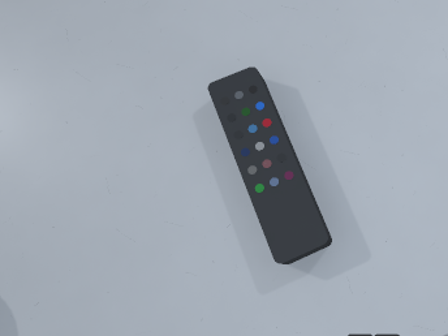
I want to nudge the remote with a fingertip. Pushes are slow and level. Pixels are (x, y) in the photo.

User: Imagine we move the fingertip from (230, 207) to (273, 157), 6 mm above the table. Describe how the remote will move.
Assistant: It slides along with almost no turn.
